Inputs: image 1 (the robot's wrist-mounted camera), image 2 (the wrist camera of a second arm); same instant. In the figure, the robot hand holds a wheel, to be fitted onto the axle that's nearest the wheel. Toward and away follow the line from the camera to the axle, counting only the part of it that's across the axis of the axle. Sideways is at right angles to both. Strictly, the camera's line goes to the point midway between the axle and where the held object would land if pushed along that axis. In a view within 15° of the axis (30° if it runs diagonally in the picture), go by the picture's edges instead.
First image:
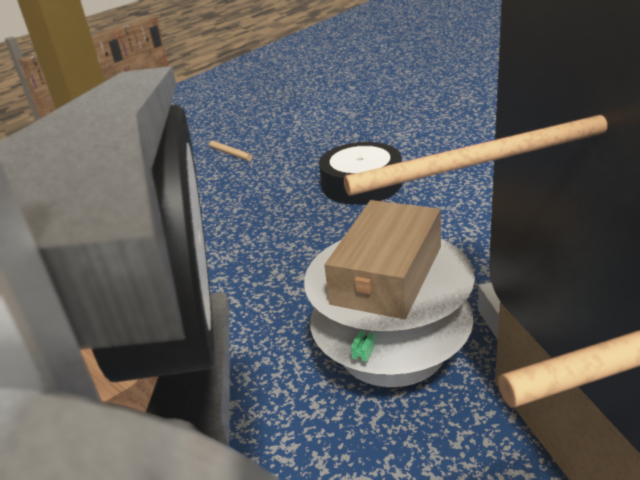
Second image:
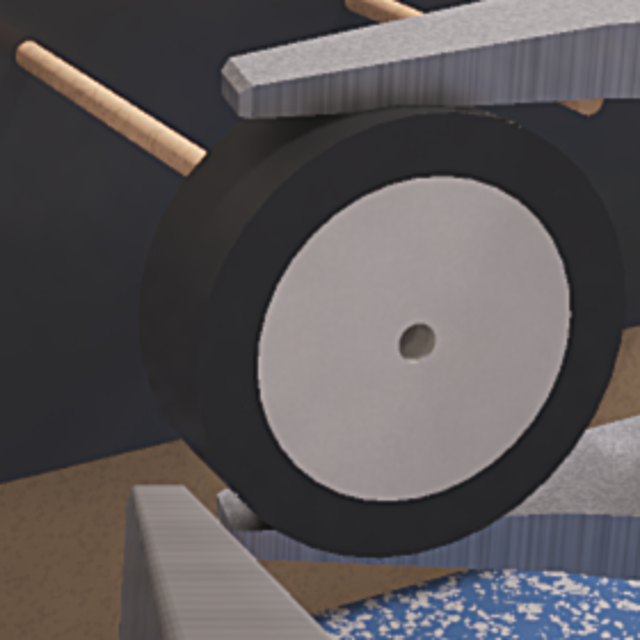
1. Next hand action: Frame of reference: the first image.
Tilt the wheel's rear end 7 degrees down in the image and 3 degrees closer to the camera, pivoting on its leading end. Move the wheel 3 mm up in the image and 2 mm closer to the camera. Then guide it straight on.
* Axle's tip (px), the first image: [347, 185]
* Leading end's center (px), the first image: [199, 236]
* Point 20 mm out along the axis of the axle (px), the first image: [242, 211]
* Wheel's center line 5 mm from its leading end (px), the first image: [171, 240]
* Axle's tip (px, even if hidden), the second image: [213, 176]
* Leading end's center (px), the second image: [340, 290]
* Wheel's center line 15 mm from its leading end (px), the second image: [408, 336]
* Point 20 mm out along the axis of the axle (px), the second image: [302, 234]
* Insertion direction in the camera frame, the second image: [-0.37, -0.35, 0.86]
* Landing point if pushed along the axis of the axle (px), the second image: [210, 201]
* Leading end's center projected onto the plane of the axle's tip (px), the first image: [348, 200]
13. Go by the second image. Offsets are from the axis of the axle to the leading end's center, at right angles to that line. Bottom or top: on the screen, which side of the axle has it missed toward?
bottom
